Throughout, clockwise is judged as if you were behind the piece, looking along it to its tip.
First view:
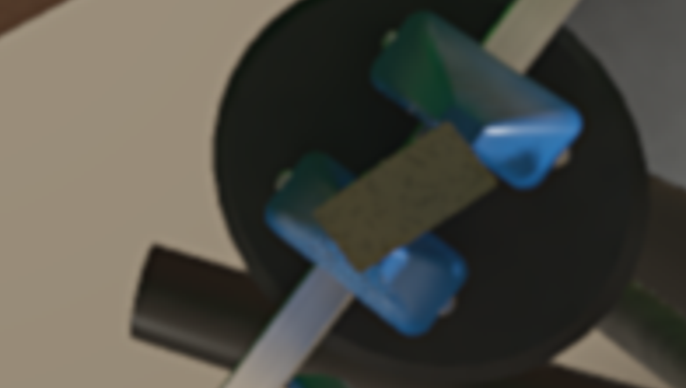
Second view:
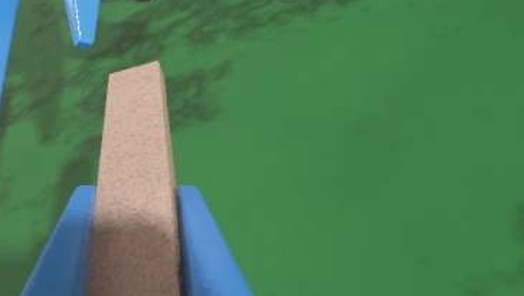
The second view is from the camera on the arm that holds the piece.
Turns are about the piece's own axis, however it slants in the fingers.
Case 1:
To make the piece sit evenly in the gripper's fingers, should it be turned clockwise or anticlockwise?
Clockwise

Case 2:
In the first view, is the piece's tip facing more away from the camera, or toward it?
Toward

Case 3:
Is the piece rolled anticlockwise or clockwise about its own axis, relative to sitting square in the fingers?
Anticlockwise
